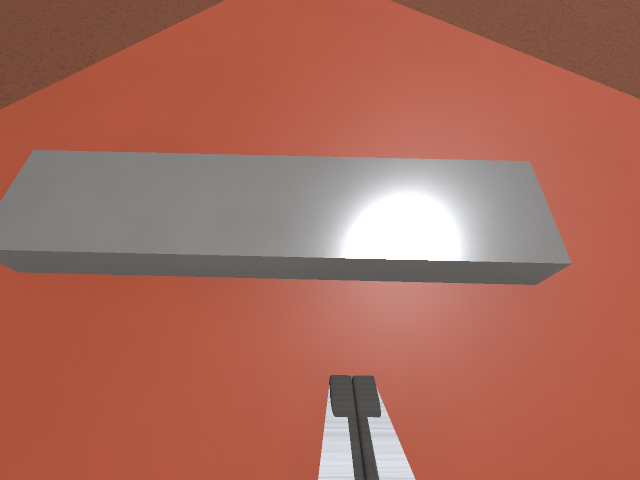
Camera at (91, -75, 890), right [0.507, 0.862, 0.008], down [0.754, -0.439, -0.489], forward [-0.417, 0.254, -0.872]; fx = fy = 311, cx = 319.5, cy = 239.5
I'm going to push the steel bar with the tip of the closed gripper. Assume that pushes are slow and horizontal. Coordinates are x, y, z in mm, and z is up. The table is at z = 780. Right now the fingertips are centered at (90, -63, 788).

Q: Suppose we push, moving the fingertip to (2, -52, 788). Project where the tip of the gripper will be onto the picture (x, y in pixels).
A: (257, 174)

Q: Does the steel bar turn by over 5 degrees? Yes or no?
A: No
